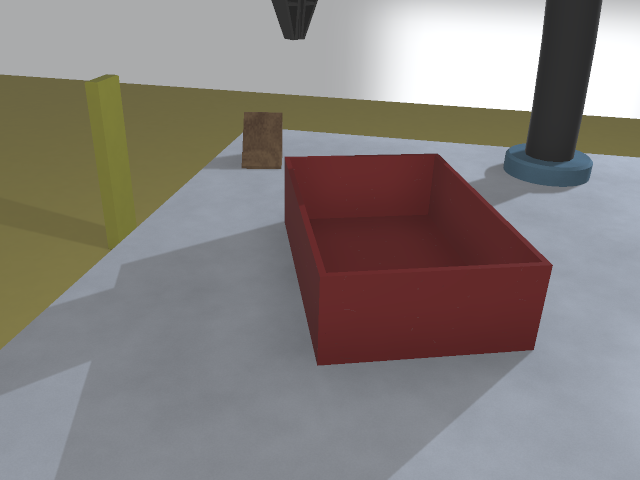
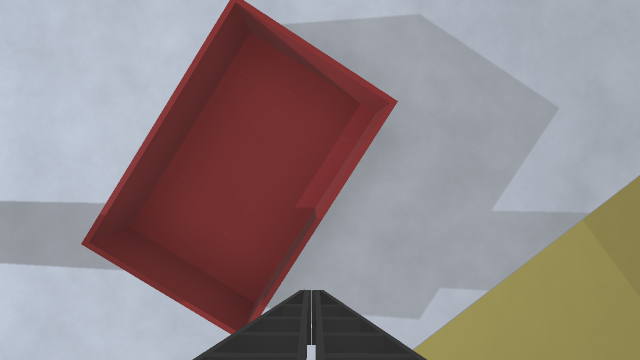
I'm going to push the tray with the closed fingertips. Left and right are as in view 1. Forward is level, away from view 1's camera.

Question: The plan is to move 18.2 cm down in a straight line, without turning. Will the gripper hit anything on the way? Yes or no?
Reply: Yes
